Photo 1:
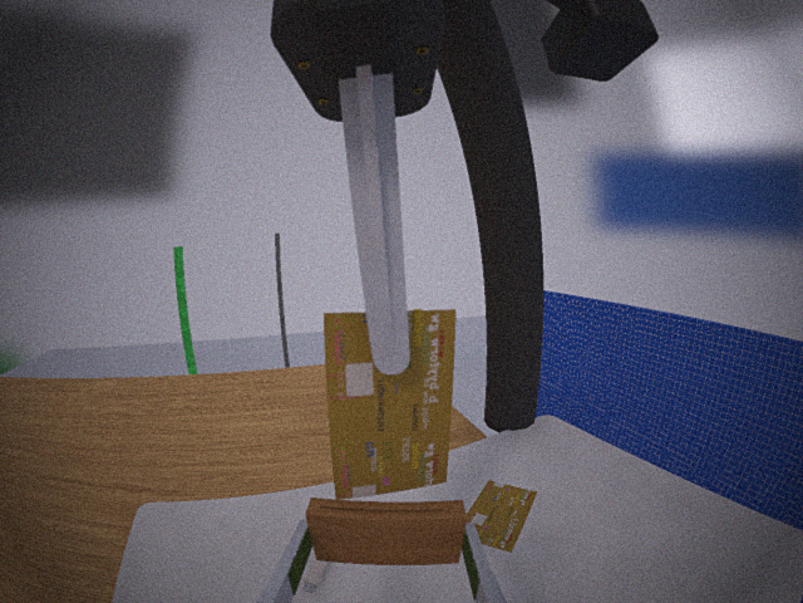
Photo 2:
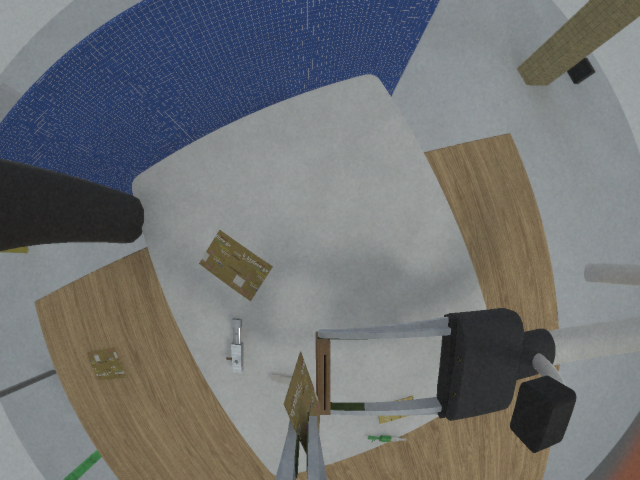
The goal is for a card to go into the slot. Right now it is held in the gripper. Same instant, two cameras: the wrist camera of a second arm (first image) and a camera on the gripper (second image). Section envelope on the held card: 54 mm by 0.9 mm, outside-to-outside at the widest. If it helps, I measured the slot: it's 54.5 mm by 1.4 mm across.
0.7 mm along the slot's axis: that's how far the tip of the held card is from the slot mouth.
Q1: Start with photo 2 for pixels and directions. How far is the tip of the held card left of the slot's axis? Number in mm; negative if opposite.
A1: 11.8
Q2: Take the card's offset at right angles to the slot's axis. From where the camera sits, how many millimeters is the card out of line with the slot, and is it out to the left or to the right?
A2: 11.8 mm, to the left
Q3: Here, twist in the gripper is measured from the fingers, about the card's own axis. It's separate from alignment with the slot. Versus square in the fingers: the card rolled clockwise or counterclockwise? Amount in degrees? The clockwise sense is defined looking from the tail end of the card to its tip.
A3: Counterclockwise, 17 degrees
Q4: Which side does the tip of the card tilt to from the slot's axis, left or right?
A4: Right
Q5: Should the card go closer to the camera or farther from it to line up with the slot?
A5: Farther
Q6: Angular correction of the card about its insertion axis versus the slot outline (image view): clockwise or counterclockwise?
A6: clockwise
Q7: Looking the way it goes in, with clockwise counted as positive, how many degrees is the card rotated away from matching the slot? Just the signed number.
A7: -17
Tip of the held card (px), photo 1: [393, 492]
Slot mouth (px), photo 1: [381, 509]
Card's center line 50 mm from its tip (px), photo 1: [392, 397]
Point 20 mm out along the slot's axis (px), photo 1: [379, 476]
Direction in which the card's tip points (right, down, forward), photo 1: [-0.01, 1.00, 0.10]
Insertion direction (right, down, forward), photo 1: [0.00, 0.99, 0.14]
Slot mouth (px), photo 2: [324, 384]
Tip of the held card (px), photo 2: [310, 379]
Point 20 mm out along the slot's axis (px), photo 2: [325, 395]
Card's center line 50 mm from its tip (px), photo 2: [306, 410]
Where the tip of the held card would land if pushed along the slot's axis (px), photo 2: [310, 379]
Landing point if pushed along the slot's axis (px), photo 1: [393, 493]
